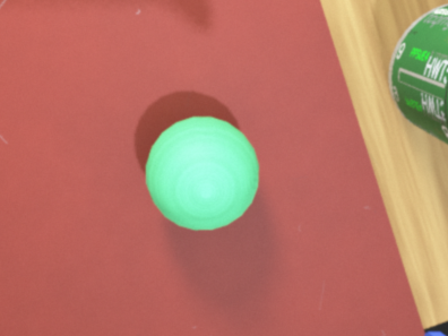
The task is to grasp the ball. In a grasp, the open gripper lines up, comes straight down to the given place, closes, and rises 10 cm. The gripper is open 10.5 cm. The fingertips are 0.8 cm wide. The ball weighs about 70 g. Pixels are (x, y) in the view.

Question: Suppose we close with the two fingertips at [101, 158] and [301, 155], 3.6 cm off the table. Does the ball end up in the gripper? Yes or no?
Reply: Yes
